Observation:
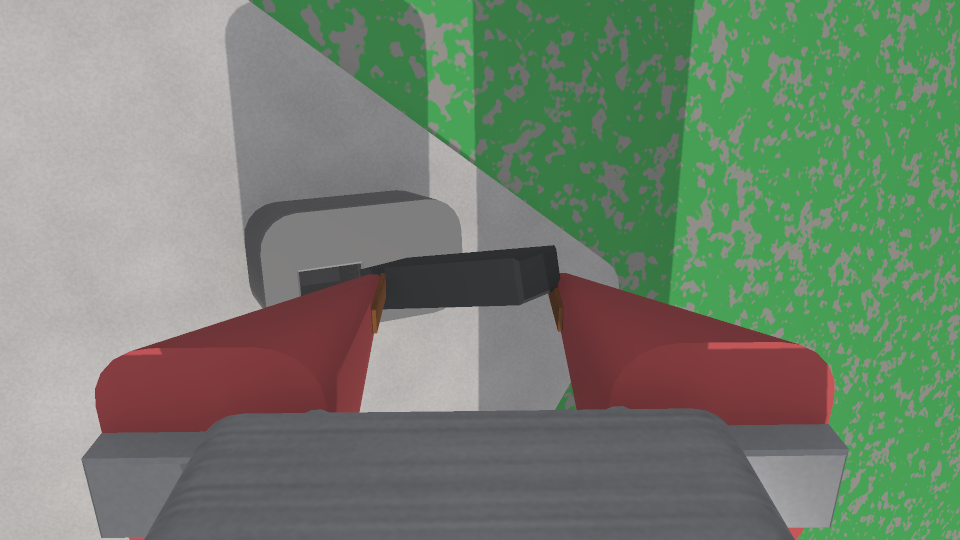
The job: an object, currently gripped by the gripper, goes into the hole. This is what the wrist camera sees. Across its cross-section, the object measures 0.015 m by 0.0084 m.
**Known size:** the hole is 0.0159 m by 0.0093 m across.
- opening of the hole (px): [332, 285]
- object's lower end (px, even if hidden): [384, 282]
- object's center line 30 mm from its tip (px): [501, 276]
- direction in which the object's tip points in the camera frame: [-0.81, 0.05, 0.58]
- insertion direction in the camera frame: [-0.45, -0.20, 0.87]
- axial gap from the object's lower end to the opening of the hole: 32.6 mm
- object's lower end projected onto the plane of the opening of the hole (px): [341, 255]
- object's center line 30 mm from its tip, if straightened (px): [441, 319]
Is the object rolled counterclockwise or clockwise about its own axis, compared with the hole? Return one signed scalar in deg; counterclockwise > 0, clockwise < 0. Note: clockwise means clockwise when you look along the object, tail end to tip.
0
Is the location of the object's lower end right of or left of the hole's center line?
right
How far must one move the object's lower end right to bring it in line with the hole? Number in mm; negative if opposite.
-2.7
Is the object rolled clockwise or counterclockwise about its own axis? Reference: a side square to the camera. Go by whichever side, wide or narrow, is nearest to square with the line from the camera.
counterclockwise
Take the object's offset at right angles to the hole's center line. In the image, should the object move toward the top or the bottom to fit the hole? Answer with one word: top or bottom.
bottom
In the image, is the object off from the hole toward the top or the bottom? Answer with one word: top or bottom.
top
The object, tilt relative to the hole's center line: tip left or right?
left
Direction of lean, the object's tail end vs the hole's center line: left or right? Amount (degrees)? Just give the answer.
right, 28°
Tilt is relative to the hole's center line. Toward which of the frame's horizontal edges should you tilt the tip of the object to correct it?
Toward the top edge
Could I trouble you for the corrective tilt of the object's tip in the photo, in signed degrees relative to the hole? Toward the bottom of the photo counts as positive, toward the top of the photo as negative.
-10°
